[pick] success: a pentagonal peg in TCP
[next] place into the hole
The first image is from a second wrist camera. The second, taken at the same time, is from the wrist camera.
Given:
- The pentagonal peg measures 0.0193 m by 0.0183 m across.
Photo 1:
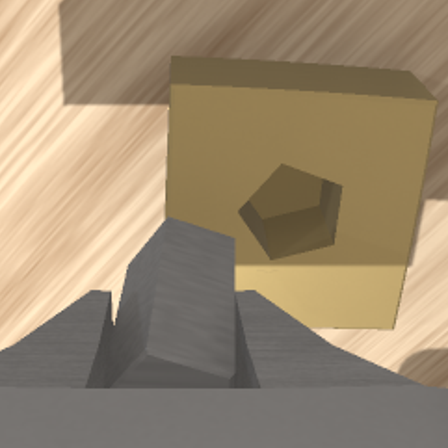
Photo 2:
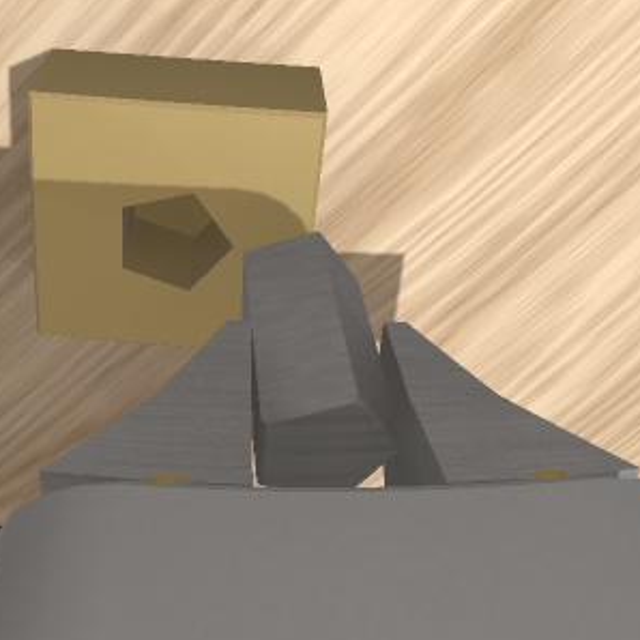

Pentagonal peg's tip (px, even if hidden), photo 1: (186, 265)
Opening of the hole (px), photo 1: (293, 214)
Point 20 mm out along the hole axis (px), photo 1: (309, 266)
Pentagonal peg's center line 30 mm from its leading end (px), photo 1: (175, 370)
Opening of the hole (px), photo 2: (172, 242)
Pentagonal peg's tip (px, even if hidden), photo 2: (294, 280)
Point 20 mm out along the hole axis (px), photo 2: (161, 311)
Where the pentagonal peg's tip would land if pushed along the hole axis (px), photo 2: (291, 232)
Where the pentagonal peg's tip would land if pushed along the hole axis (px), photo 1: (185, 227)

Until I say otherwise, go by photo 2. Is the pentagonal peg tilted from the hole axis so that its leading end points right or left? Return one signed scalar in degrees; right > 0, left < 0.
-4

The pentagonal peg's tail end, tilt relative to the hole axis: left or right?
Right

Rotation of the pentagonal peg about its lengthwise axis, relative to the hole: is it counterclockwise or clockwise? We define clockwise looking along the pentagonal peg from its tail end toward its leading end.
Counterclockwise

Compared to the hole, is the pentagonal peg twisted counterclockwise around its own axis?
Yes

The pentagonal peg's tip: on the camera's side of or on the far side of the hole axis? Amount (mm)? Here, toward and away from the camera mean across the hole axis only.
Camera's side, 3.1 mm

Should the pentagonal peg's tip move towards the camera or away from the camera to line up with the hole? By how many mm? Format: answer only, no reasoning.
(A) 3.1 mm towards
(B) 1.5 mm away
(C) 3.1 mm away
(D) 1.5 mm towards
C
